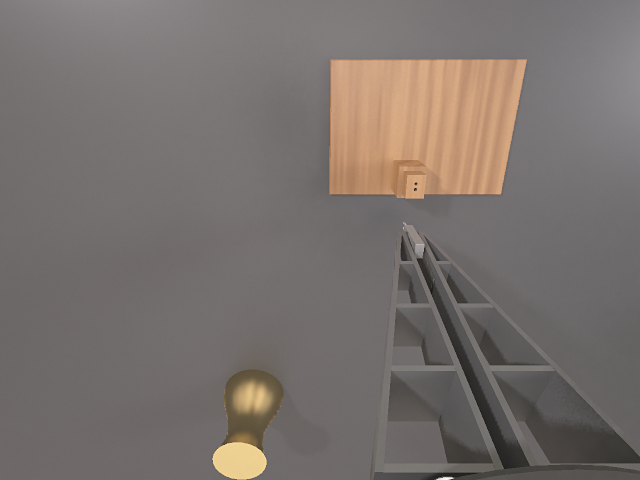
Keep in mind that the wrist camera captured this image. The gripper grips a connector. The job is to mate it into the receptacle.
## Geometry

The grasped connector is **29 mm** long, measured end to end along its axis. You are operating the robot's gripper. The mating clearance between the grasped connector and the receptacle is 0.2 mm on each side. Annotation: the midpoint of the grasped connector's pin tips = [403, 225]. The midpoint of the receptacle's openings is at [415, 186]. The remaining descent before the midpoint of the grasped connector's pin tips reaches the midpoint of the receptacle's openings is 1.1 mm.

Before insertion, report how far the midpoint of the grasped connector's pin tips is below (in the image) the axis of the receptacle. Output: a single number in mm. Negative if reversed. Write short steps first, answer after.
Tip at [403, 225], receptacle at [415, 186]
Gap along the axis ≈ 1.1 mm
Pushed straight in, it lands at [403, 224]
Its miss has a component of 37.8 px toward the bottom of the picture
Scale that way ≈ 2.13 px/mm
Offset = 37.8 / 2.13 = 17.7 mm
Answer: 17.7
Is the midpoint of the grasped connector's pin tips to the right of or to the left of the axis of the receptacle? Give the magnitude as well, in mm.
3.9 mm left
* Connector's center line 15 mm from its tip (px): [411, 237]
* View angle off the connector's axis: 24°
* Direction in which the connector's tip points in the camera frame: [0.00, -0.39, 0.92]
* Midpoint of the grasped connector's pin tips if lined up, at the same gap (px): [416, 187]
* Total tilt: 0°
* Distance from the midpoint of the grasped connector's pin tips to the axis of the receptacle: 18.2 mm
